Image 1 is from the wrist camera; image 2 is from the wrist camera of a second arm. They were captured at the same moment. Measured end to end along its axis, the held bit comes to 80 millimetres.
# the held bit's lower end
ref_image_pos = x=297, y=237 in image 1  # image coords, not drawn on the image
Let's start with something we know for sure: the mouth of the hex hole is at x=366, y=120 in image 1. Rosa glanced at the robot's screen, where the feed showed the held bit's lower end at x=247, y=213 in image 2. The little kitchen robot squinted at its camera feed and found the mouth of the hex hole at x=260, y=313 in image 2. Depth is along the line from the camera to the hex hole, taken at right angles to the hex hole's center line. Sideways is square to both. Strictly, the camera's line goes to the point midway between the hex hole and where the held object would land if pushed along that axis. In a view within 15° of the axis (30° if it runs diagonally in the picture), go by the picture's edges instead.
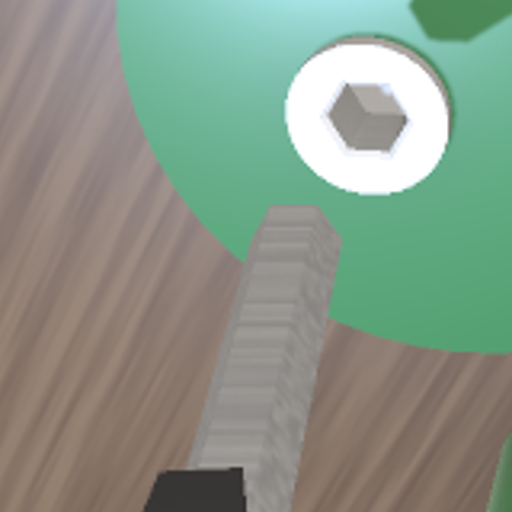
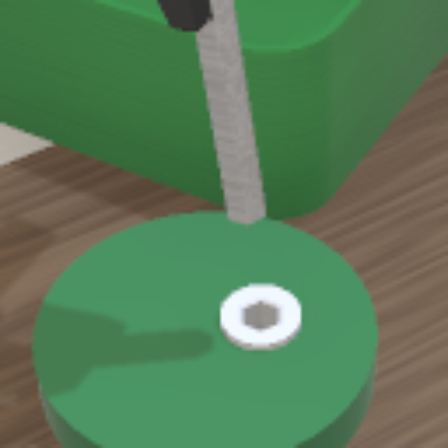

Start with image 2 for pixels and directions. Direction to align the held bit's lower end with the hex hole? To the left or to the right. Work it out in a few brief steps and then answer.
Tip at x=247, y=213, hex hole at x=260, y=313
Gap along the axis ≈ 36.9 mm
Pushed straight in, it lands at x=251, y=322
Its miss has a component of 9.4 px to the left
Scale that way ≈ 4.01 px/mm
Offset = 9.4 / 4.01 = 2.3 mm
=> right
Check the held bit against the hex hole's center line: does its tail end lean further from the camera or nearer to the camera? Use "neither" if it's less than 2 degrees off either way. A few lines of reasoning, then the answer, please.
If it were straight, the held bit would be seen about 47° from end-on
It's seen about 52° from end-on
Its tail end leans 52 - 47 = 5° further from the camera, so its tip points nearer to the camera
=> further
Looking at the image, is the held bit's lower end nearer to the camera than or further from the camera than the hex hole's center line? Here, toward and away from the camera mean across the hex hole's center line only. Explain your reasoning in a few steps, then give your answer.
Image 2: tip at x=247, y=213, hex hole at x=260, y=313
Image 1: tip at x=297, y=237, hex hole at x=366, y=120
Let g be the gap along the axis, d the offset away from image 2's camera, and s the offset to the right in image 2
s ≈ -2.3 mm
In image 2 it looks 23.1 mm out along the axis: 0.68 g + 0.73 d = 23.1
In image 1 it looks -1.2 mm across the axis (right is positive): 0.84 d - 0.54 s = -1.2
Solving: g = 37.1 mm, d = -2.9 mm
=> nearer
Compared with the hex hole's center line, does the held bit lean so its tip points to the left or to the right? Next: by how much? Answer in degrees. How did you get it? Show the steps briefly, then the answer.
Tip at x=247, y=213
50 mm back along its center line: x=216, y=26
If it were straight, that would be at x=240, y=33
The difference has a component of 24.0 px to the left
At about 4.87 px/mm, that's 24.0 / 4.87 = 4.9 mm
Its tail end leans asin(4.9 / 50) = 6° that way, so its tip points to the right
=> 6 degrees right
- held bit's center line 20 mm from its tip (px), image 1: x=272, y=339
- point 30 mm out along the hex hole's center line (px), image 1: x=310, y=236
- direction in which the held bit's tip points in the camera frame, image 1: [0.07, -0.40, 0.91]
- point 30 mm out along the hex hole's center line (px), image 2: x=257, y=226
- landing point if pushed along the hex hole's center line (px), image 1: x=369, y=93
